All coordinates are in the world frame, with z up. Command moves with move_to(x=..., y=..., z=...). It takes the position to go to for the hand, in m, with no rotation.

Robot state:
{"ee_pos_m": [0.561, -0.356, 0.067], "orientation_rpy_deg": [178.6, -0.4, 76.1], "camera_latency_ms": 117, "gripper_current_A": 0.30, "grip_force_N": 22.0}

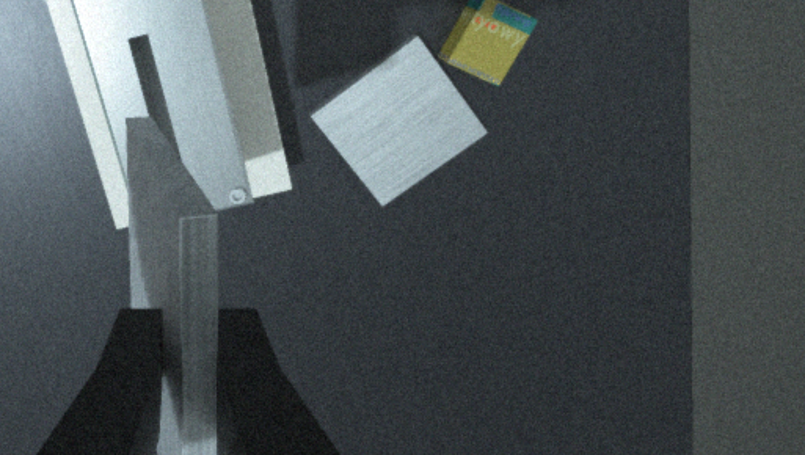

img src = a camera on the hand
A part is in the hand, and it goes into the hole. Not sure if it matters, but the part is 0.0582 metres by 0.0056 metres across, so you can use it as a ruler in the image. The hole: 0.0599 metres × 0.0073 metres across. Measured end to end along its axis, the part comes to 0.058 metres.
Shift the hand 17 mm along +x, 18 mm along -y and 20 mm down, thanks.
move_to(x=0.578, y=-0.374, z=0.047)
